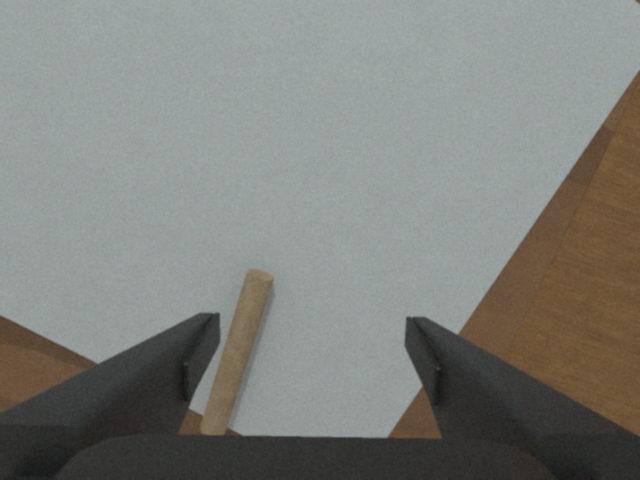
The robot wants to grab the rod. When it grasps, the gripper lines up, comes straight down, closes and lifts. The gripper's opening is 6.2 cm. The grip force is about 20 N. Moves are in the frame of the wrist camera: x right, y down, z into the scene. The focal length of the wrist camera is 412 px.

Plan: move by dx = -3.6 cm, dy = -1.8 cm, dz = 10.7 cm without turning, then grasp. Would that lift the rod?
No

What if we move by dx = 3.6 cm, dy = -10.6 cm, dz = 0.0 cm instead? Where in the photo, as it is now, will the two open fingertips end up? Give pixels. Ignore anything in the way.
[329, 9] and [513, 15]

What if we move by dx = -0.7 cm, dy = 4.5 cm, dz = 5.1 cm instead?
[231, 401] and [366, 403]
